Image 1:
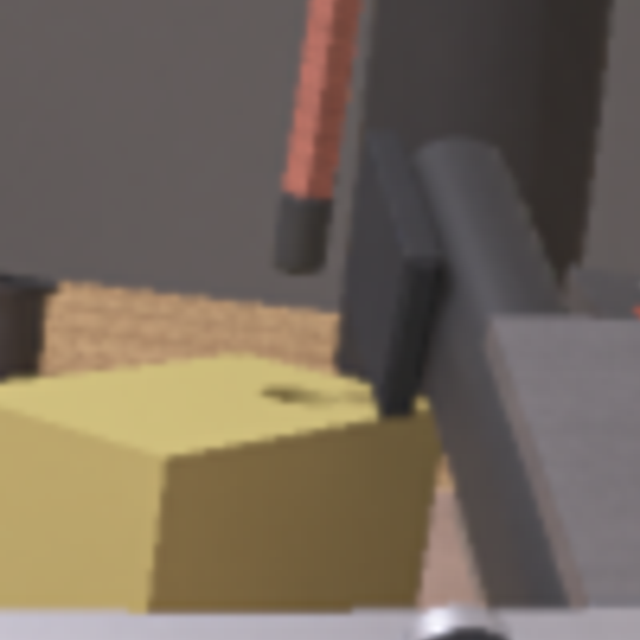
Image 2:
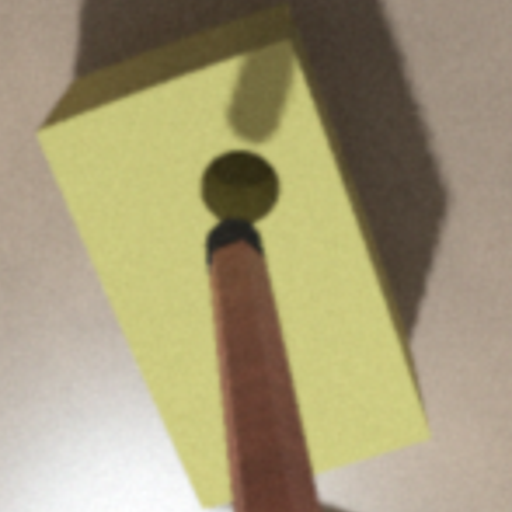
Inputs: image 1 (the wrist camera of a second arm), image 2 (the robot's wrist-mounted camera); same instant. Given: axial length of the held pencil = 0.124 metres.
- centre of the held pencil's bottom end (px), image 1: [296, 271]
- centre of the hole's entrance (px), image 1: [300, 396]
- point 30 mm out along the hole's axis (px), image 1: [322, 207]
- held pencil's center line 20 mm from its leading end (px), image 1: [315, 144]
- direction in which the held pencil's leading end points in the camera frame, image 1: [-0.12, 0.97, 0.22]
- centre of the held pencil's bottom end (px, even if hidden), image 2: [233, 242]
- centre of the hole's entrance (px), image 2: [239, 188]
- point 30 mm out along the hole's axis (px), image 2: [234, 242]
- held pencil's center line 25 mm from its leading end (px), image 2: [242, 298]
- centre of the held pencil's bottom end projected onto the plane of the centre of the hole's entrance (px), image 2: [236, 206]
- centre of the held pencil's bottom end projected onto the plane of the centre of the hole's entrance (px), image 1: [281, 395]
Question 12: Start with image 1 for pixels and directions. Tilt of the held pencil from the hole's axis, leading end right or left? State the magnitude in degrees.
2 degrees left
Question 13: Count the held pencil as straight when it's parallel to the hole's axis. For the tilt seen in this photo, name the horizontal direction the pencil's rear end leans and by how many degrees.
Right, 2°
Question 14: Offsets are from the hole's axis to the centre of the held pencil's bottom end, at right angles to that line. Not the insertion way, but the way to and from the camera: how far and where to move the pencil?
1.4 mm farther from the camera
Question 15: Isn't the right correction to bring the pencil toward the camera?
No
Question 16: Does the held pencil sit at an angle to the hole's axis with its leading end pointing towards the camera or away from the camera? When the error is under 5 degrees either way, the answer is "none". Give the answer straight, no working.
none
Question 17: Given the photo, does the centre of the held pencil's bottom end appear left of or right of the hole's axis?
left
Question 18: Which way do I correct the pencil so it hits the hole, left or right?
right
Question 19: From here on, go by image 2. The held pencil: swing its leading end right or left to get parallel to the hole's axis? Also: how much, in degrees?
4 degrees right
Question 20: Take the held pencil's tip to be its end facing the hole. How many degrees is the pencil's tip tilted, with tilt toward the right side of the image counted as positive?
-4°
